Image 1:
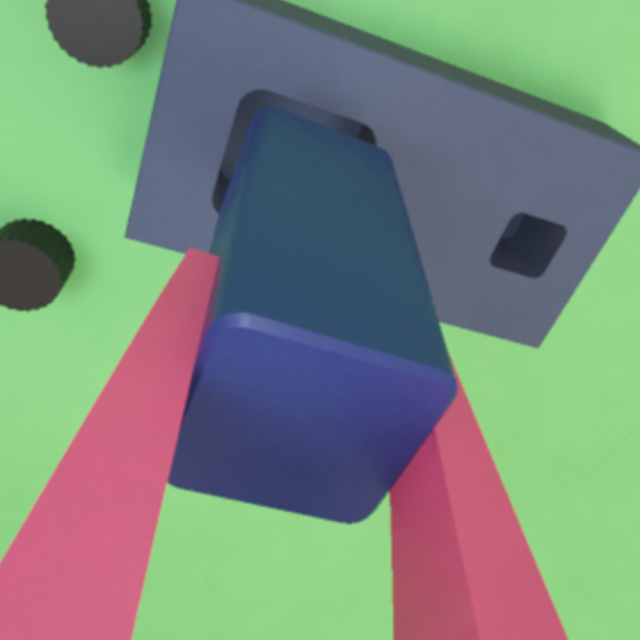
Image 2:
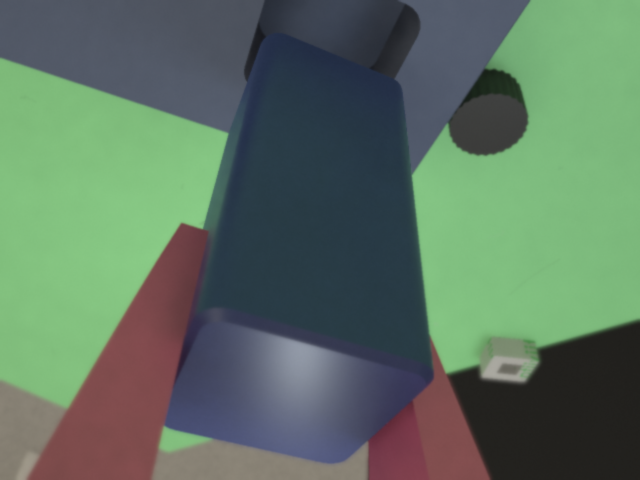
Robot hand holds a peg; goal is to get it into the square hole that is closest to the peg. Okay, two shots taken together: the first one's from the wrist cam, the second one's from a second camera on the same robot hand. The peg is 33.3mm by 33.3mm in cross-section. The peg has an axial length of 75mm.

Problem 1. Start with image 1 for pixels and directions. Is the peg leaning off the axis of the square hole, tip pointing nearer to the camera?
Yes

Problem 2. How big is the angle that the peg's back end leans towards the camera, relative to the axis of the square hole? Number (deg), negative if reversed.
-4

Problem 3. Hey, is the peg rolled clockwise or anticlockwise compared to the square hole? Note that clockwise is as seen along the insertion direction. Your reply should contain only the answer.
Clockwise

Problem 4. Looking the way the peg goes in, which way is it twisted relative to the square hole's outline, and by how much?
Clockwise, 2°

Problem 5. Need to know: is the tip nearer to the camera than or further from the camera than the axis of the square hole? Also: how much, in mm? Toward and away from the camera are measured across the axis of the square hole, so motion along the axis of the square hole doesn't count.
4 mm nearer

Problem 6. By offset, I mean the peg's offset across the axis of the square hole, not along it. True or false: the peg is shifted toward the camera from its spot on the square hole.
True

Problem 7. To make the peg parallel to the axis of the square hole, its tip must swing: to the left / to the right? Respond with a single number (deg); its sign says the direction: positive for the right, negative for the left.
-2

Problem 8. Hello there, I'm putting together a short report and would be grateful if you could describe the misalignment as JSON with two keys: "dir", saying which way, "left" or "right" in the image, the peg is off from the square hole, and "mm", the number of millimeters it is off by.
{"dir": "right", "mm": 2}

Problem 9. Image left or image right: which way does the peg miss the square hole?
Image right

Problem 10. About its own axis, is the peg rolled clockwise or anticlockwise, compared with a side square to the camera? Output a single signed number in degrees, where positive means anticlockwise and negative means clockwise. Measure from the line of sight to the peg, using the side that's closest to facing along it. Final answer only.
-20
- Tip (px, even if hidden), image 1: x=303, y=189
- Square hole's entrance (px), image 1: x=293, y=173
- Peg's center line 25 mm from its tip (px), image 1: x=303, y=244
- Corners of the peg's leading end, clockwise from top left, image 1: x=262, y=105, x=391, y=155, x=339, y=261, x=220, y=222
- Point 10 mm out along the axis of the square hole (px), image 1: x=293, y=187
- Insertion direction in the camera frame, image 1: [-0.08, -0.49, 0.87]
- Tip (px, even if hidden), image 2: x=311, y=114
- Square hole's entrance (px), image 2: x=328, y=52
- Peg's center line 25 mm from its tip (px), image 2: x=305, y=182
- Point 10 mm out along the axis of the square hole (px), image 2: x=325, y=74
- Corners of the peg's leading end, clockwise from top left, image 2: x=271, y=31, x=402, y=84, x=344, y=182, x=230, y=142
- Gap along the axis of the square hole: 21 mm
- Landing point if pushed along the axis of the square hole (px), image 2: x=319, y=65
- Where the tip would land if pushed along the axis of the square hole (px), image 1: x=301, y=159
